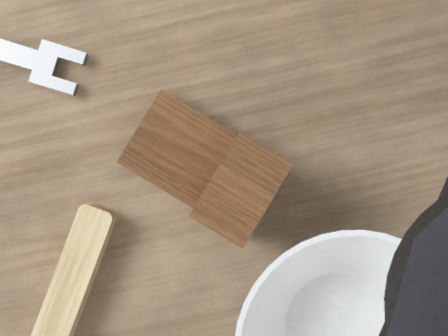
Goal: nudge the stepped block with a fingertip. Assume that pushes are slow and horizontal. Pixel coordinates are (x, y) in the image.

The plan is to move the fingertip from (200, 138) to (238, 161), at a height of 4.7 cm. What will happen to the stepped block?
It slides, and turns clockwise by about 10° (seen from above).

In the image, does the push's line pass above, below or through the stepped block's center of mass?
Above it

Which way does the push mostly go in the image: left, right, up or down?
right
